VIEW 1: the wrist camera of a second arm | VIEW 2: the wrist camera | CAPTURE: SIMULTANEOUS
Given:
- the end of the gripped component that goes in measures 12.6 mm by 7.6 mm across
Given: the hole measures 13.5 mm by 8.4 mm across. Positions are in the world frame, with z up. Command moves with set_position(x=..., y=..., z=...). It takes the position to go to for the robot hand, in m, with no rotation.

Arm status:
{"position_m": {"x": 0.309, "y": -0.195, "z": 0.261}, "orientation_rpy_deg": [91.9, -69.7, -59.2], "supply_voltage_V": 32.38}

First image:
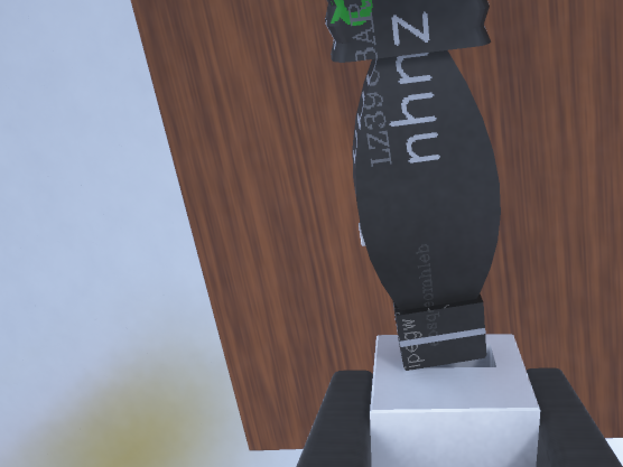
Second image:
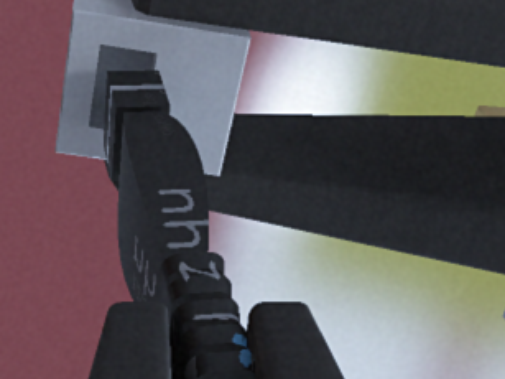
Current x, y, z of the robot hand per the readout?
{"x": 0.309, "y": -0.195, "z": 0.261}

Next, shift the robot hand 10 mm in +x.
set_position(x=0.319, y=-0.195, z=0.261)

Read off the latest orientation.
[91.9, -69.7, -59.2]
